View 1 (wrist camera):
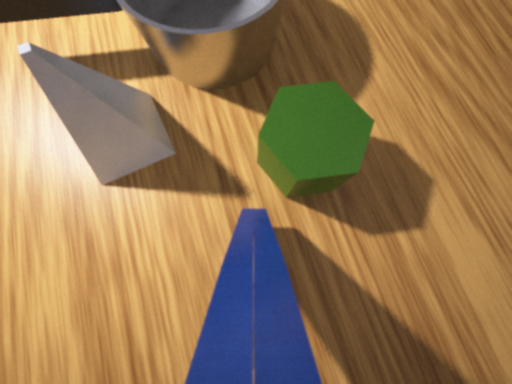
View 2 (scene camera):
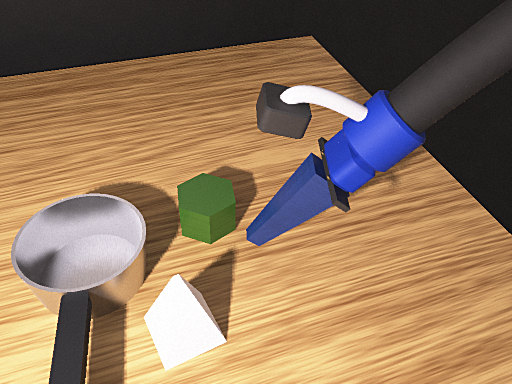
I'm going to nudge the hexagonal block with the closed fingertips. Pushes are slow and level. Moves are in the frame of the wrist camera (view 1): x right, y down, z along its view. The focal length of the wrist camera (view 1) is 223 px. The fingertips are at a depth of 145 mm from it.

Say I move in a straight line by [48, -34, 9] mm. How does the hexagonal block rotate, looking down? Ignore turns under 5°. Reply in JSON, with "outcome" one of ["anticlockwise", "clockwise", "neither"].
{"outcome": "anticlockwise"}
